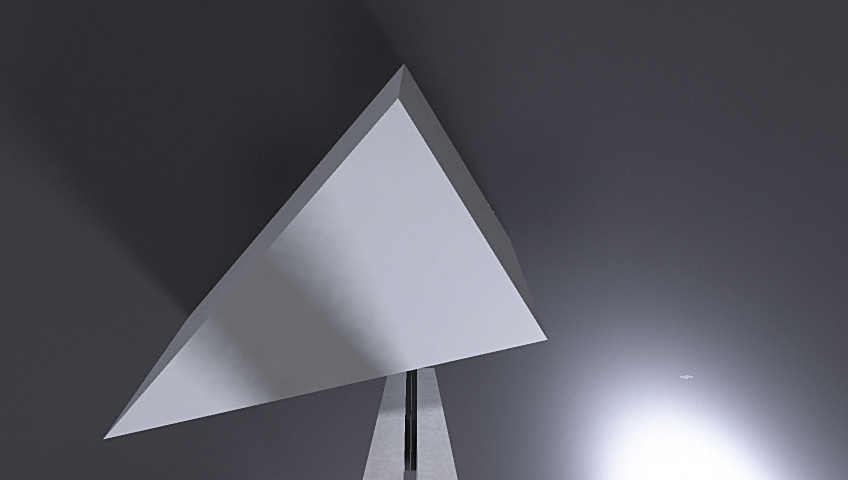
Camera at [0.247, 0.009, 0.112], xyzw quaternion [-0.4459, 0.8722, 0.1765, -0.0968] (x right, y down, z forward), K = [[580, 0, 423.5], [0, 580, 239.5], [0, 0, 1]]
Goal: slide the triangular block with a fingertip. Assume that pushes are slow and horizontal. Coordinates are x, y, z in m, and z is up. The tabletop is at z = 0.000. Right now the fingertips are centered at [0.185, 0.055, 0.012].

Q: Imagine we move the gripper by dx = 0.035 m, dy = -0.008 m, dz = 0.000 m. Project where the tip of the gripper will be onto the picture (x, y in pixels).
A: [334, 246]

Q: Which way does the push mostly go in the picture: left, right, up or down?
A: up

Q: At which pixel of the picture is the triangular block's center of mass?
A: [353, 252]

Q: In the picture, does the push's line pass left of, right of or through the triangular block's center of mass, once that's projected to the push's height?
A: Left of it

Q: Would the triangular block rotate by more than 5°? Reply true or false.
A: true
